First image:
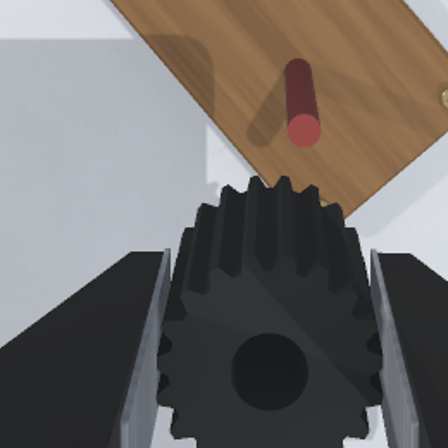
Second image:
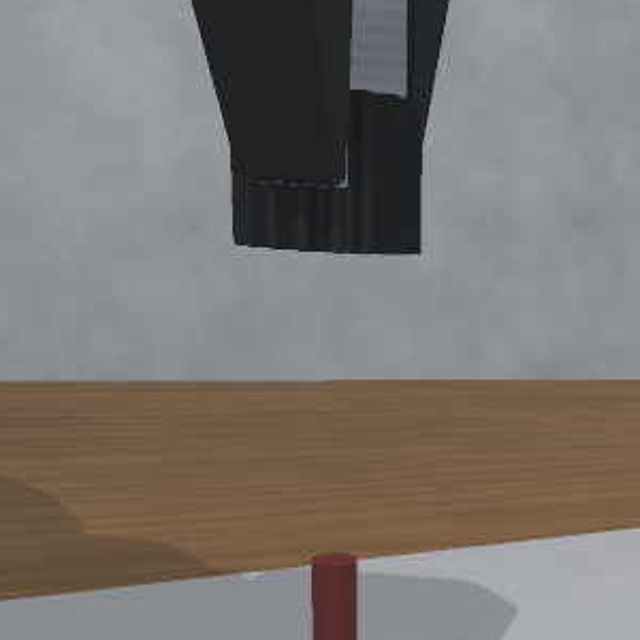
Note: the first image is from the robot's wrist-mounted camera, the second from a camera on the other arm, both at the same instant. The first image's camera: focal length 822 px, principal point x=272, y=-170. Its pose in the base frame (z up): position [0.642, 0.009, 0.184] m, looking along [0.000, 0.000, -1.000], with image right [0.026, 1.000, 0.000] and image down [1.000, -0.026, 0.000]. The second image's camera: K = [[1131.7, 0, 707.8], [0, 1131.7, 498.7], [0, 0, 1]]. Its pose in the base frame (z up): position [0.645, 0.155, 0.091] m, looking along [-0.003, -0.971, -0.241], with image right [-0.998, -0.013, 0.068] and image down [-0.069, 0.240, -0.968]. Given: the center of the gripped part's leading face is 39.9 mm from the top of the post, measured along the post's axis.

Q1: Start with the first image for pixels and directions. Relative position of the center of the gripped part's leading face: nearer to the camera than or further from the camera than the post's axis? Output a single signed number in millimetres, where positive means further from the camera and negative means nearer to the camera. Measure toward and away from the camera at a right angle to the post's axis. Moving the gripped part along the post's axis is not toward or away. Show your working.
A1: The first image: leading end at x=270, y=269, post at x=304, y=130
The second image: leading end at x=329, y=248, post at x=334, y=559
Let g be the gap along the axis, d the offset away from the first image's camera, and s the offset to the right in the first image
s ≈ -5.8 mm
In the first image it looks 15.2 mm out along the axis: 0.35 g + 0.94 d + 0.05 s = 15.2
In the second image it looks 39.9 mm out along the axis: 0.95 g + 0.09 d - 0.28 s = 39.9
Solving: g = 40.1 mm, d = 1.5 mm
Answer: +1.5

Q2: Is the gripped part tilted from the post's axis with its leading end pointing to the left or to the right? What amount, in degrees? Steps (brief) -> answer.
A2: Leading end at x=270, y=269
10 mm back along its center line: x=269, y=318
If it were straight, that would be at x=269, y=318
The difference has a component of 0.0 px to the right
At about 9.17 px/mm, that's 0.0 / 9.17 = 0.0 mm
Its tail end leans asin(0.0 / 10) = 0° that way
Answer: 0 degrees

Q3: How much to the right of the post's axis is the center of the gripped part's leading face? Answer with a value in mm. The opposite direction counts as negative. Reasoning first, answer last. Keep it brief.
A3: Leading end at x=270, y=269, post at x=304, y=130
Gap along the axis ≈ 39.9 mm
Pushed straight on, it lands at x=270, y=143
Its miss has a component of 33.9 px to the left
Scale that way ≈ 5.89 px/mm
Offset = 33.9 / 5.89 = 5.8 mm
Answer: -5.8
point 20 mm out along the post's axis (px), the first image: x=309, y=181
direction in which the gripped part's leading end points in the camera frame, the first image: [0.00, 0.00, 1.00]
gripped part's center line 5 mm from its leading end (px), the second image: x=329, y=208
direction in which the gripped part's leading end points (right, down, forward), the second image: [-0.07, 0.97, 0.24]
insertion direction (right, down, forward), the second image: [-0.07, 0.97, 0.24]
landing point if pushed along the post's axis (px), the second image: x=333, y=546
